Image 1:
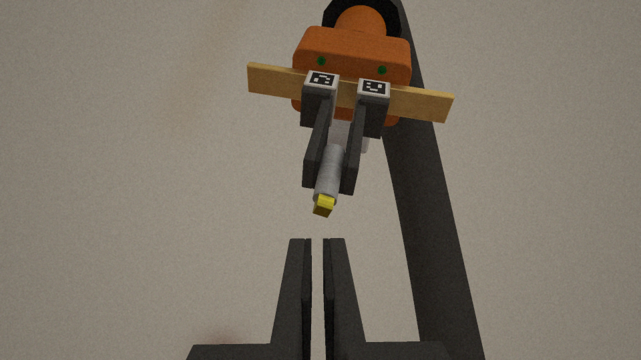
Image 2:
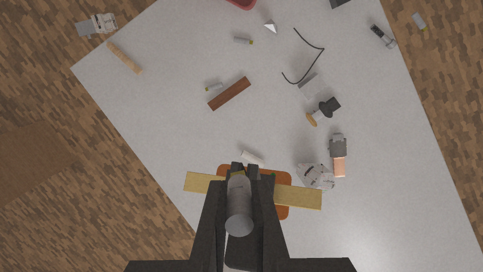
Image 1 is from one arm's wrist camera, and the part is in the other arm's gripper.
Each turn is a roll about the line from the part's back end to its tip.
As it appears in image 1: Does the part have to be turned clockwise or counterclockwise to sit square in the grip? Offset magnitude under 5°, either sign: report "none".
counterclockwise

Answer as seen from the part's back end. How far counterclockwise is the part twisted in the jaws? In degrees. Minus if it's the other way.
14

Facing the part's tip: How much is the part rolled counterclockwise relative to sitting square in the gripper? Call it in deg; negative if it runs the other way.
-14

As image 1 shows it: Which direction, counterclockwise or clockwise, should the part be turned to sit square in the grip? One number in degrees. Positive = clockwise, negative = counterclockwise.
-14
